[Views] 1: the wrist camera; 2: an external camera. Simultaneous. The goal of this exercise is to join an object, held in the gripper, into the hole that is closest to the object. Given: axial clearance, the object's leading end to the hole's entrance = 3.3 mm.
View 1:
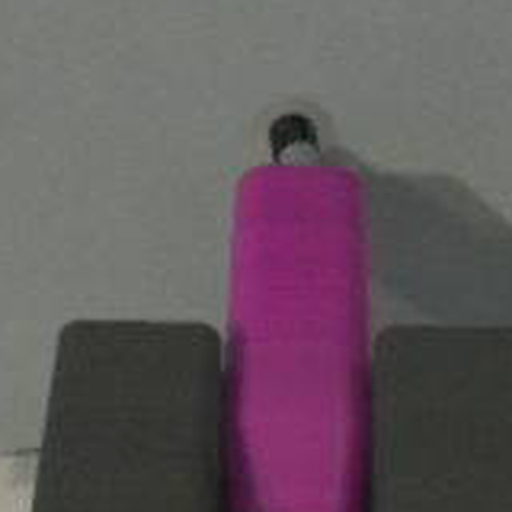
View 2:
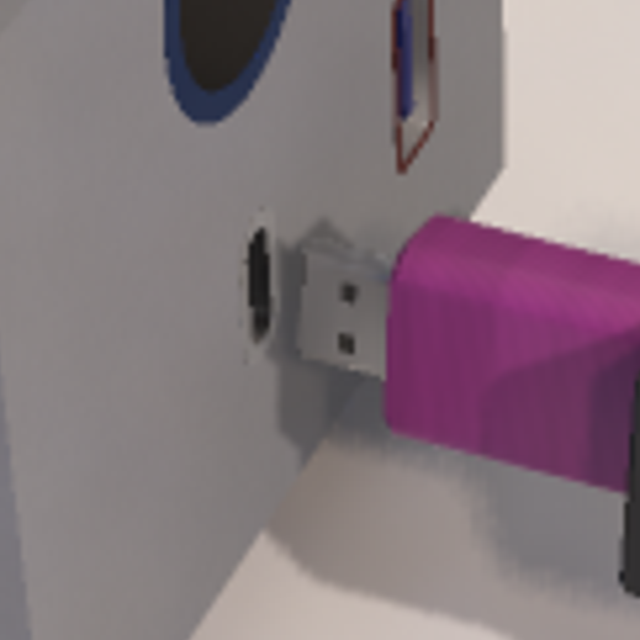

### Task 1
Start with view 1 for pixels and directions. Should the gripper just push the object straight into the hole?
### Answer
Not yet. Twist the object 9 degrees counterclockwise, as seen from its rear end. Then slide it straight in.
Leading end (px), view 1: (299, 198)
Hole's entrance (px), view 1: (299, 173)
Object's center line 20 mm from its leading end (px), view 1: (296, 380)
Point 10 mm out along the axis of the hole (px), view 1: (298, 256)
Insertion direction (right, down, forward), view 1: [0.00, -0.62, 0.79]
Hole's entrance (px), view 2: (258, 286)
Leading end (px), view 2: (306, 296)
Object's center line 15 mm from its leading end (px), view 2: (528, 352)
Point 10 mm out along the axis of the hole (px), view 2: (404, 323)
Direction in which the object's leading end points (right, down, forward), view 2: [-0.93, -0.27, 0.27]
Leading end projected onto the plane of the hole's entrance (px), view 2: (259, 284)
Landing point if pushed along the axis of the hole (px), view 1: (300, 172)
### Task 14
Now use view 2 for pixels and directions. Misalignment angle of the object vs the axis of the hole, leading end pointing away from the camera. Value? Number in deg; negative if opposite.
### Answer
0
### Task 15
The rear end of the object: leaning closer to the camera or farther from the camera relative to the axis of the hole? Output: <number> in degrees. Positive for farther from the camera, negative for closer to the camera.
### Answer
0
